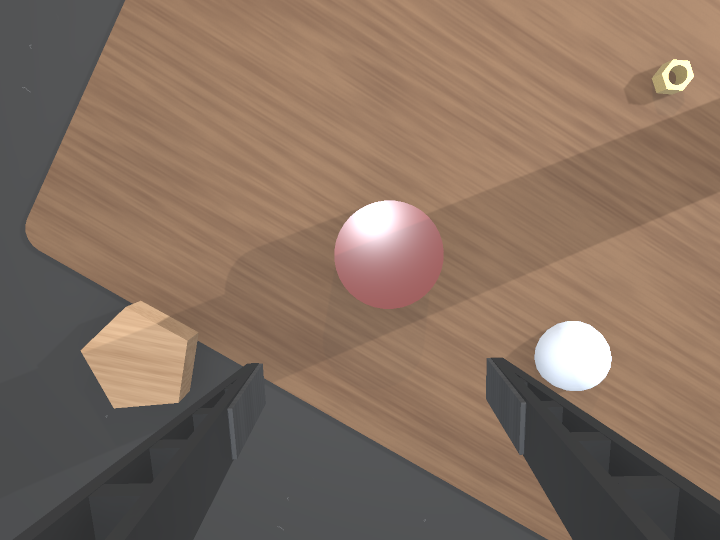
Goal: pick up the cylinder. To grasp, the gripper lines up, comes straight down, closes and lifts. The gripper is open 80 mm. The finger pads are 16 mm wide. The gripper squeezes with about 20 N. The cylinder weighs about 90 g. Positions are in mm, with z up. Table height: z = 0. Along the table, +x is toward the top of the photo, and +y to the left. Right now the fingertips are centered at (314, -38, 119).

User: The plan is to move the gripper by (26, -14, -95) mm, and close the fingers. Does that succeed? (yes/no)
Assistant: yes
